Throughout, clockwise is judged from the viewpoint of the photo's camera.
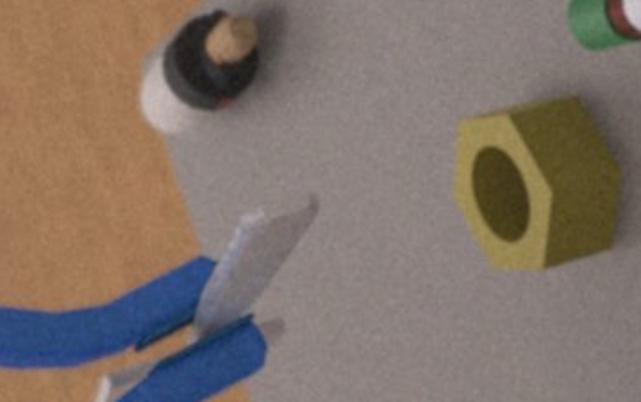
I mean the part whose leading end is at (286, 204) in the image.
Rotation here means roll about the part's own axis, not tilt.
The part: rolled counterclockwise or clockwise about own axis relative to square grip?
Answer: clockwise
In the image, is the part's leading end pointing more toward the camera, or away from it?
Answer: toward
